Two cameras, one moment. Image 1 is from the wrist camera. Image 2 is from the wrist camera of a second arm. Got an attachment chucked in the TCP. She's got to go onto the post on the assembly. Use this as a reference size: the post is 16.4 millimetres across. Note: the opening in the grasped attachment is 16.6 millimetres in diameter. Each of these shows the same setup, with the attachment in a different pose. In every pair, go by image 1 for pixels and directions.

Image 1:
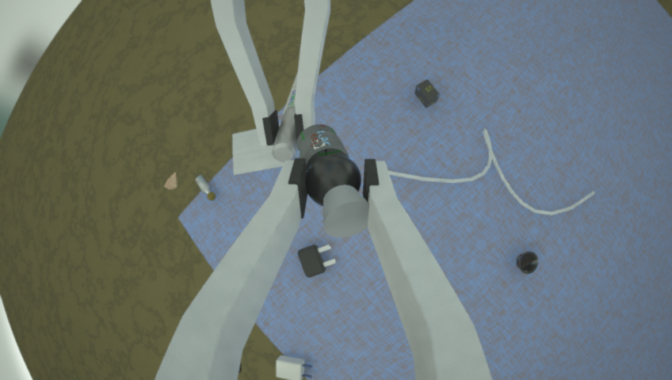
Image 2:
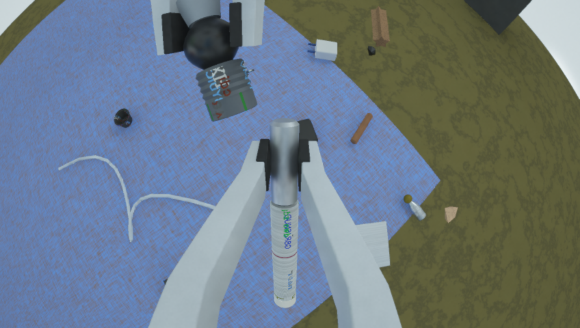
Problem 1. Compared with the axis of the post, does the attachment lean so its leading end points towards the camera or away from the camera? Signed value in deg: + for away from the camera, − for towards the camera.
5
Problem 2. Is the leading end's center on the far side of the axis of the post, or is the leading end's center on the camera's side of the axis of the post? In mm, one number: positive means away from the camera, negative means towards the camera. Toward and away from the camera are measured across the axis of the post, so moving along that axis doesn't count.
-20.4

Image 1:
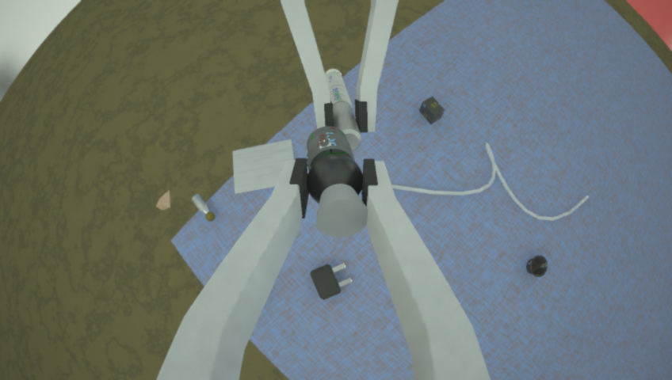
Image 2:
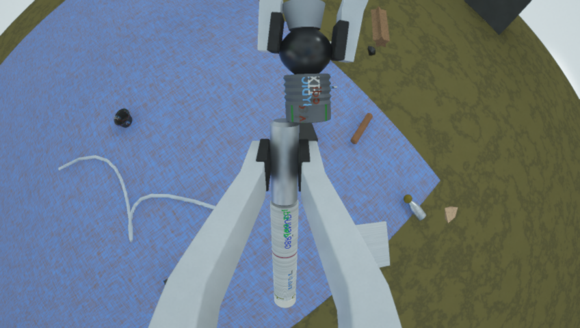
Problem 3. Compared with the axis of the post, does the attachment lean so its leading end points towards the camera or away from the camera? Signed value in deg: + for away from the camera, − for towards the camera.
-3
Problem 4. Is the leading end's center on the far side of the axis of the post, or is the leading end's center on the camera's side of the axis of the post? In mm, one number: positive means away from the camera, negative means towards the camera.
-2.0

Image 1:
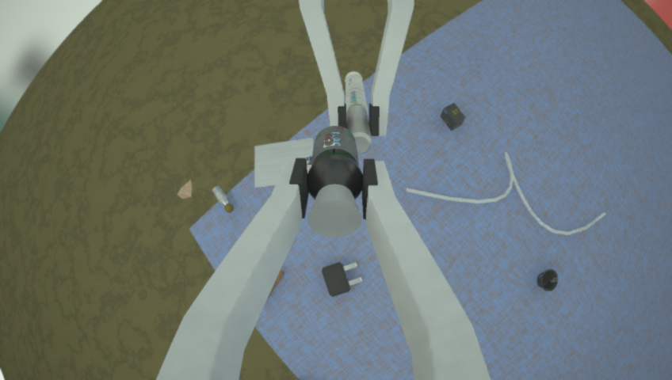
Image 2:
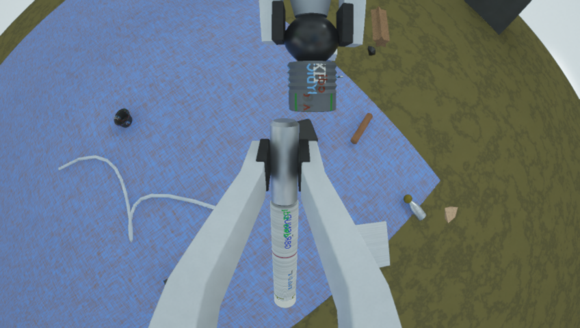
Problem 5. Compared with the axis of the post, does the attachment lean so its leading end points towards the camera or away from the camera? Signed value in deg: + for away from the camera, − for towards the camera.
-2
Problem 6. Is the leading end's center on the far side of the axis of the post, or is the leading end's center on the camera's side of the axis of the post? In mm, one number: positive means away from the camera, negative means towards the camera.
-5.1

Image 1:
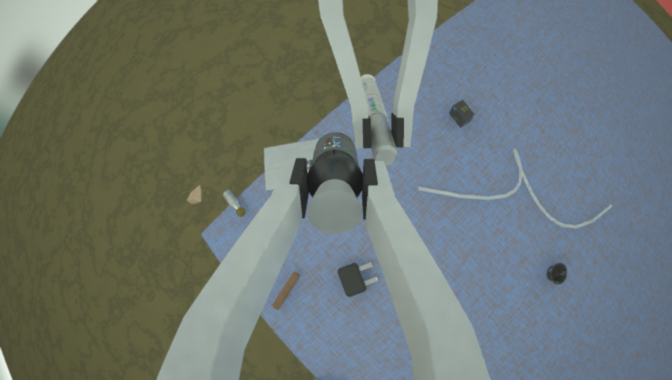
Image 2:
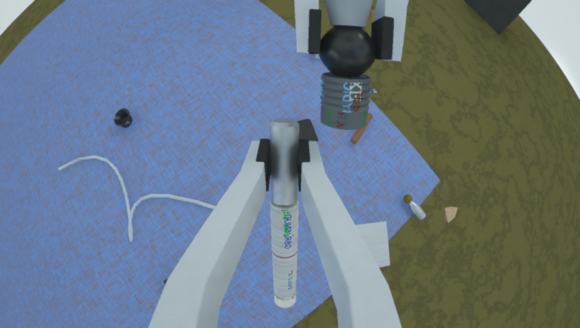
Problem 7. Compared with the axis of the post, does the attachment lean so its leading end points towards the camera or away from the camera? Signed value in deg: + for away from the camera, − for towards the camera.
7
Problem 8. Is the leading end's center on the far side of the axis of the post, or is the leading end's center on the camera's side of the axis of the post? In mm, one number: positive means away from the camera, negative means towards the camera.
-10.1

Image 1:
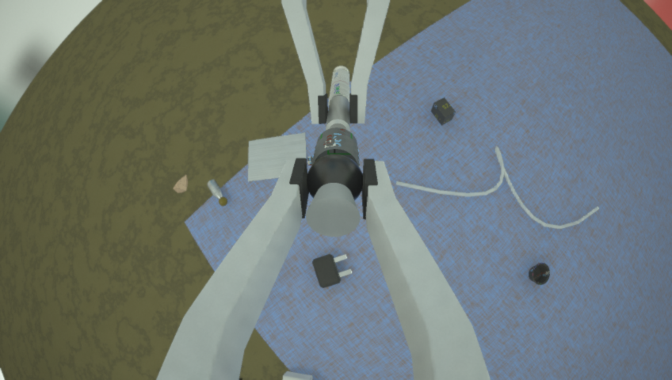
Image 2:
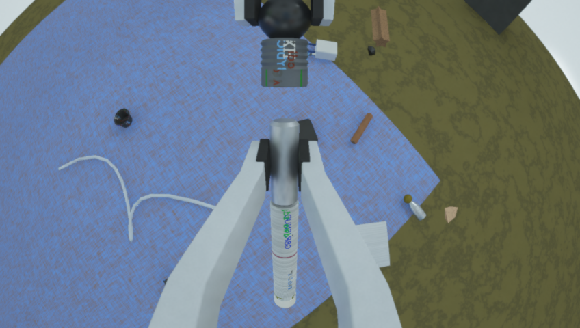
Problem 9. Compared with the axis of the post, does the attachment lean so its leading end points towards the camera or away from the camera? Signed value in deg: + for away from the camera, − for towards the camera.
0
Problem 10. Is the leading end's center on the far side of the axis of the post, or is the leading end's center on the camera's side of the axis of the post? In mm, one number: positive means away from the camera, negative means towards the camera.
0.0
